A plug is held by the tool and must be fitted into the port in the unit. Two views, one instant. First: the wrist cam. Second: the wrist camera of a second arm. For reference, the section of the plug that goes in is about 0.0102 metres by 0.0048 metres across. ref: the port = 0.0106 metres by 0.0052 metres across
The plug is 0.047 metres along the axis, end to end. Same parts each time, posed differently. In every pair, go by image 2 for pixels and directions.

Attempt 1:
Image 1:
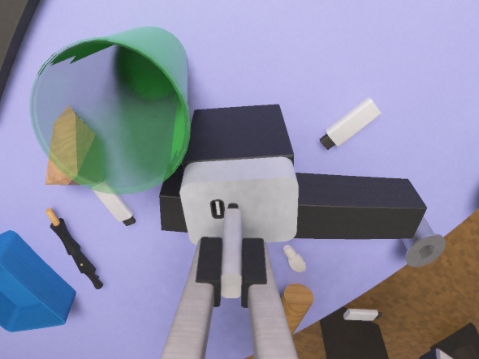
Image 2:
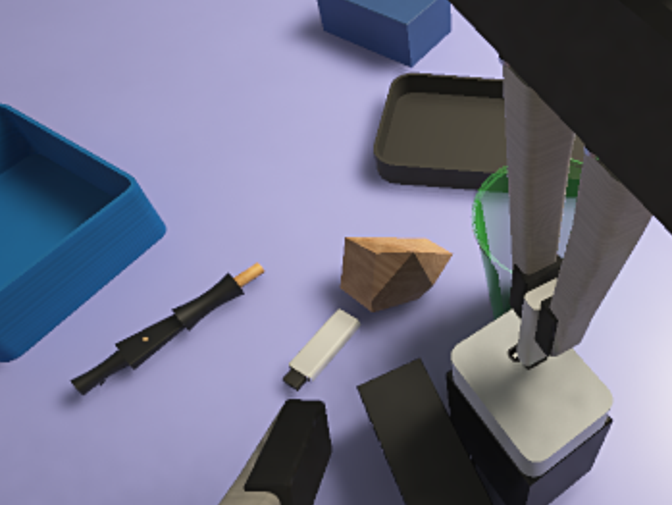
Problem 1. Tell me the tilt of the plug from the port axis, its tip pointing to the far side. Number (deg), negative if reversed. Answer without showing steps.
-2

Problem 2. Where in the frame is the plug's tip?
x=535, y=360

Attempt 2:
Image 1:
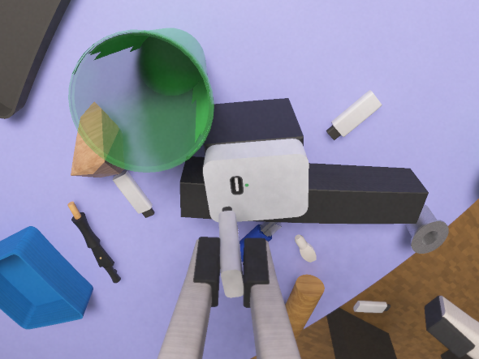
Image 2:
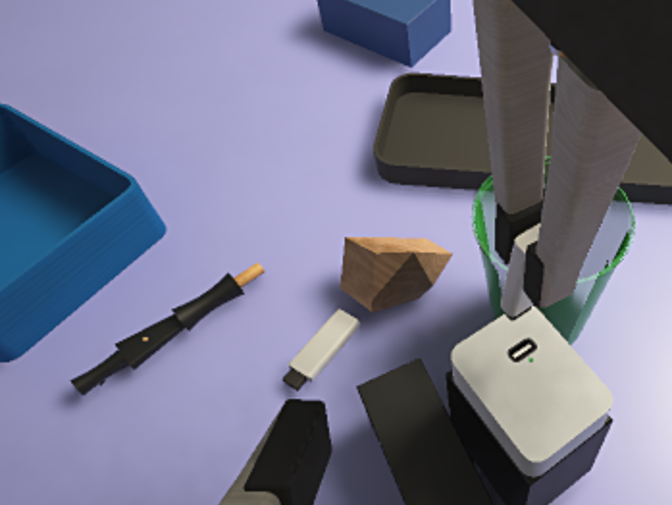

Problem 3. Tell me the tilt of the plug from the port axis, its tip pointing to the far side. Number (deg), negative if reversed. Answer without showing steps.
0

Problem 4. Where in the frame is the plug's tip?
x=518, y=311

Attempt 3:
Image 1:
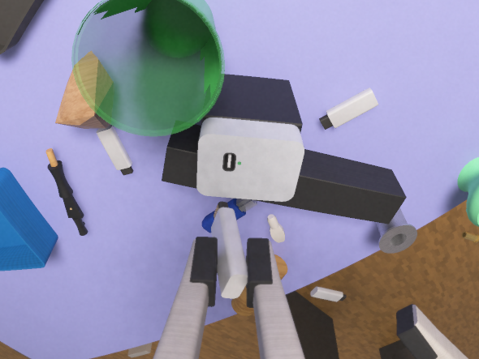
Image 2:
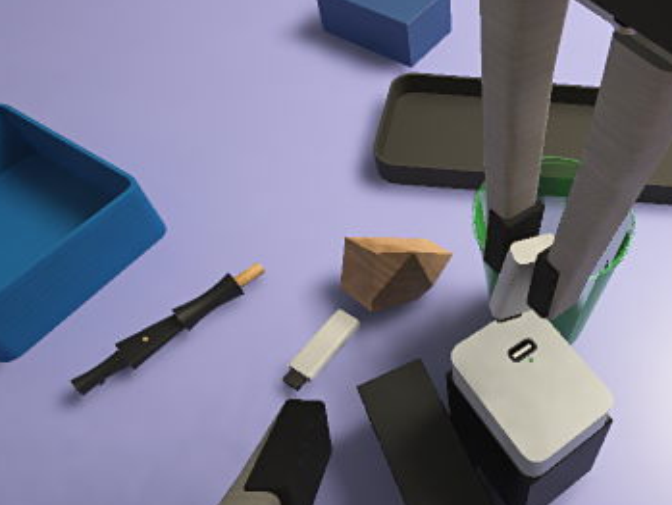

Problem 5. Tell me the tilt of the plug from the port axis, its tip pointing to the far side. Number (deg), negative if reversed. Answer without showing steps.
5

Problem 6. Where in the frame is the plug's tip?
x=507, y=314
